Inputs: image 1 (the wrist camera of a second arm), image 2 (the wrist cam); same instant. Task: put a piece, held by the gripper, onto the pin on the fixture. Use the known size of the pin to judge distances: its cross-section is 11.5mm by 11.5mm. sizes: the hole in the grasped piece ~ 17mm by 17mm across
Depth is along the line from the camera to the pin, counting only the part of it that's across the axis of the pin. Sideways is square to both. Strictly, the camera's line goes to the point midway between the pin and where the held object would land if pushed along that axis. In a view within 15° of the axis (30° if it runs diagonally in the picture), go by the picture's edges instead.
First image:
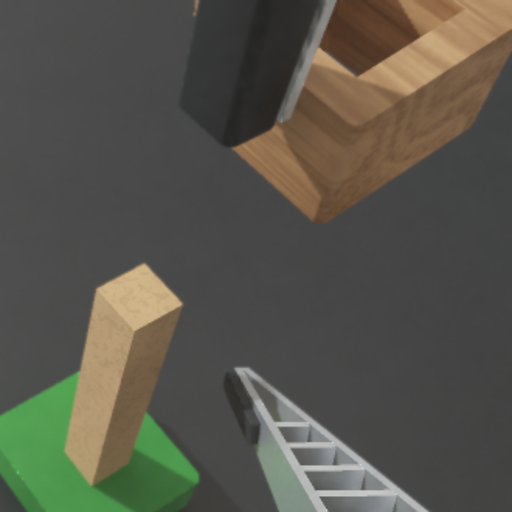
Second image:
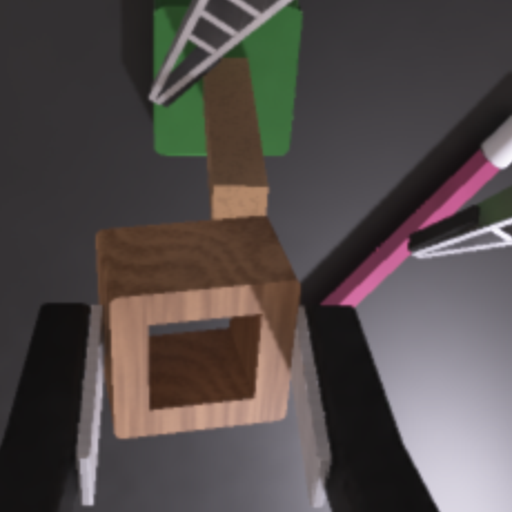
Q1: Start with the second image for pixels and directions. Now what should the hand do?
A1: Swing the piece's rear end 10° left, pivoting on its leading end. Move the piece 12 mm right and 14 mm away from the camera. Then guide it straight on.
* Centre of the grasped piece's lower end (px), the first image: (324, 113)
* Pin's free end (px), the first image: (139, 296)
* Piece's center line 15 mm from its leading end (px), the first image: (351, 26)
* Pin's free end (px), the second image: (239, 209)
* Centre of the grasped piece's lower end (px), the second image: (181, 292)
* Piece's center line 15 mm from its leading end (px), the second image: (199, 349)
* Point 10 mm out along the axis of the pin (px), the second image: (242, 235)
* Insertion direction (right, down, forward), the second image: [0.01, -0.63, 0.77]
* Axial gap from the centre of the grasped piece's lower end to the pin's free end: 47 mm
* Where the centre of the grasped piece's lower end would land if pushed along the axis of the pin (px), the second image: (179, 156)
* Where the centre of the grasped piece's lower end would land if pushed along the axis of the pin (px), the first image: (237, 313)
